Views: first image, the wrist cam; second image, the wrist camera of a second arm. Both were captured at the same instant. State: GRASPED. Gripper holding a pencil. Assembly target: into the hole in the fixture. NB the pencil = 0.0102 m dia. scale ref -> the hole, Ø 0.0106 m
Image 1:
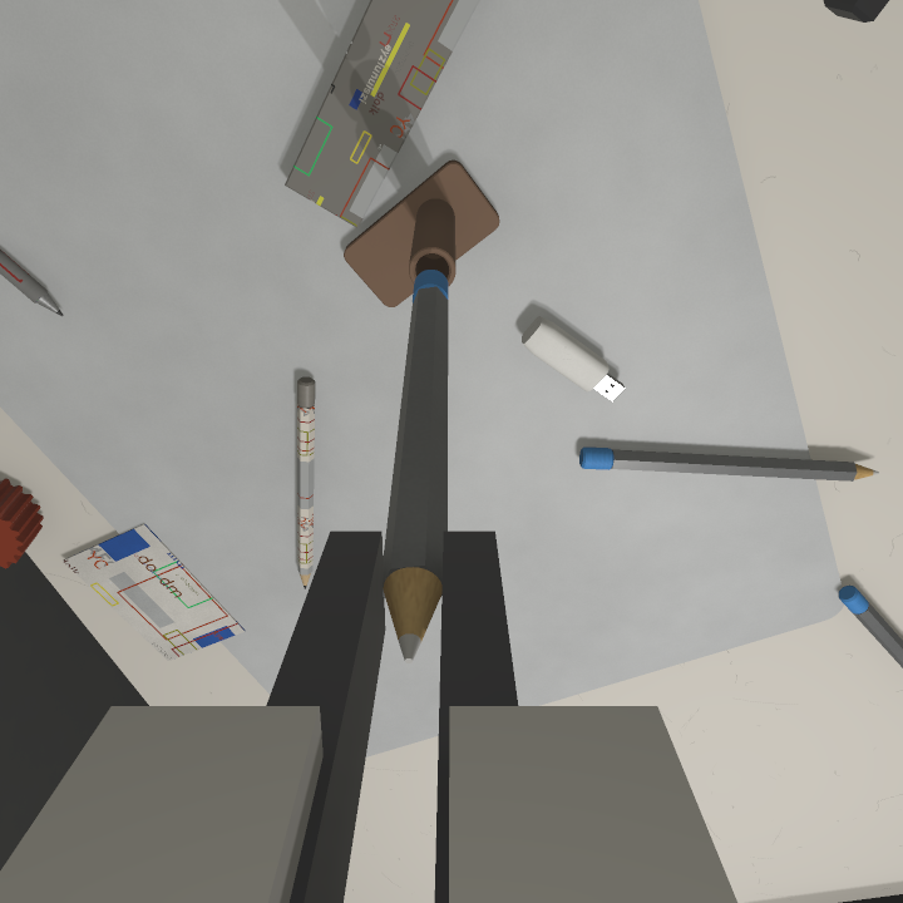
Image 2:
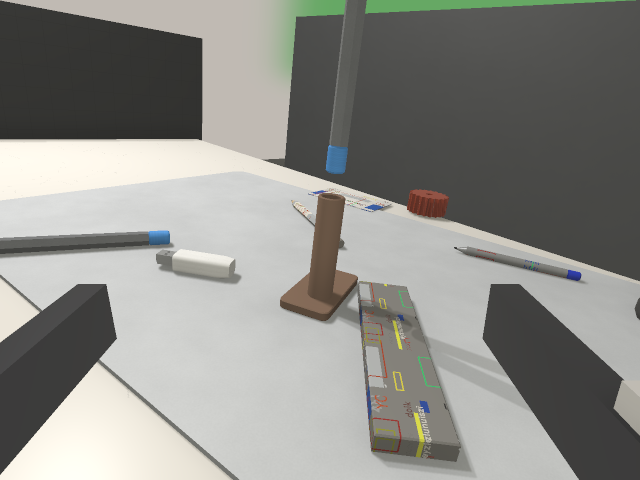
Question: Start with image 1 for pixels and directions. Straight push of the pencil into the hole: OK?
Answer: Yes. It's lined up and straight, so guide it straight in.
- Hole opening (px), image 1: (432, 270)
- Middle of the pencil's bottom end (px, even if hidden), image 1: (431, 285)
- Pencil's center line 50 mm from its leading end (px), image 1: (426, 359)
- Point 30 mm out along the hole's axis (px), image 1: (429, 307)
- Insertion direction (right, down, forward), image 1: [0.00, -0.55, 0.84]
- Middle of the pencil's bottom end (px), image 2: (335, 172)
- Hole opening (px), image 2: (332, 196)
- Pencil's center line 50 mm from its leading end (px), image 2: (347, 69)
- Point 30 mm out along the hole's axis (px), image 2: (339, 139)
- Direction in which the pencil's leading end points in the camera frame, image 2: [-0.11, 0.93, 0.35]
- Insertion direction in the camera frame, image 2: [-0.11, 0.93, 0.35]
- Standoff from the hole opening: 13.0 mm
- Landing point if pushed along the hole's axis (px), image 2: (332, 196)
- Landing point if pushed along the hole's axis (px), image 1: (432, 270)
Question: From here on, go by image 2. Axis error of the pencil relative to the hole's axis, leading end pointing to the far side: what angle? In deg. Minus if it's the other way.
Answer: 0
